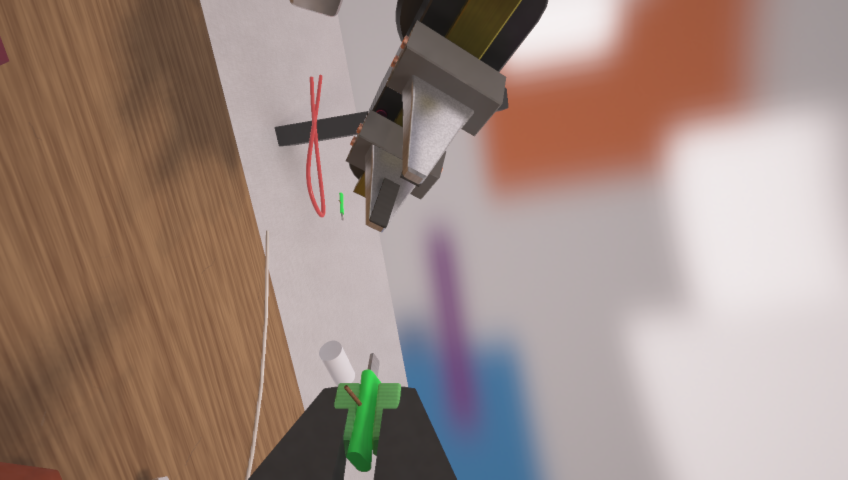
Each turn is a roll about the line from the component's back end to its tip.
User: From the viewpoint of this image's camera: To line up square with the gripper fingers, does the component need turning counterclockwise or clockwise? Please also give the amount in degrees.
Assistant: clockwise, 26.4 degrees
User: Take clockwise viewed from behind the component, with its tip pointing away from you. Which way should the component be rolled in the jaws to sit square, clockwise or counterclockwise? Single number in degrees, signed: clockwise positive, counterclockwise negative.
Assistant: 26.4
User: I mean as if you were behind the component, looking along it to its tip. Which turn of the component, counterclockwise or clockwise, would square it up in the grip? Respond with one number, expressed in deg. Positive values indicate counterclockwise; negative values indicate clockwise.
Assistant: -26.4
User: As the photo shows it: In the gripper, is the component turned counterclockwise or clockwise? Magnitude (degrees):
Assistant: counterclockwise, 26.4 degrees
